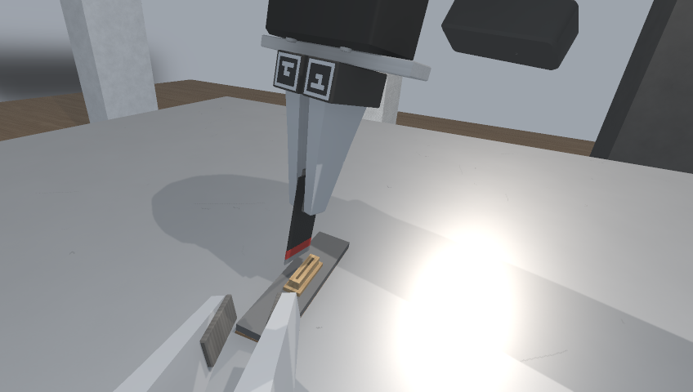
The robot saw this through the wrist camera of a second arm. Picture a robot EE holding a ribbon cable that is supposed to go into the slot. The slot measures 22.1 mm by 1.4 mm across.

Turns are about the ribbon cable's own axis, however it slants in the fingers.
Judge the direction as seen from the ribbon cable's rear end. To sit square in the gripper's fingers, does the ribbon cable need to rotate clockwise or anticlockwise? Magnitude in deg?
clockwise, 5 degrees
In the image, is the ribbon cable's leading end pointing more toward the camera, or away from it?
away
